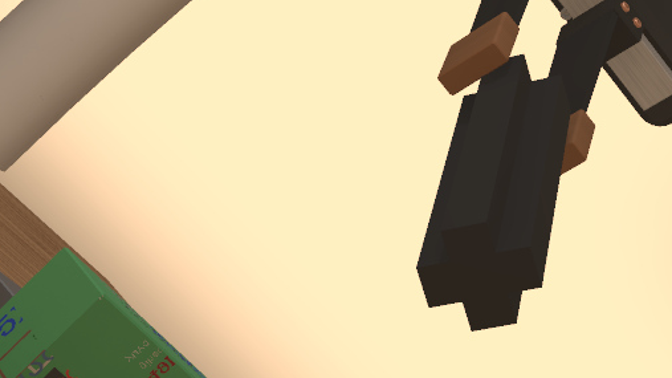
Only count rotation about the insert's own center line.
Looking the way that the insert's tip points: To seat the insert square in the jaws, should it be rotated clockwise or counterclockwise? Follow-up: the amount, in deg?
clockwise, 21.8°

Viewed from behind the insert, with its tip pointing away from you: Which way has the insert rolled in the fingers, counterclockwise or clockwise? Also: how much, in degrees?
counterclockwise, 21.8°

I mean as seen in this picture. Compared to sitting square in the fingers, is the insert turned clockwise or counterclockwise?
clockwise

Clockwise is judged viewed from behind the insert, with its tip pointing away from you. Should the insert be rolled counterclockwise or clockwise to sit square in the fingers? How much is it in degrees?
clockwise, 21.8°
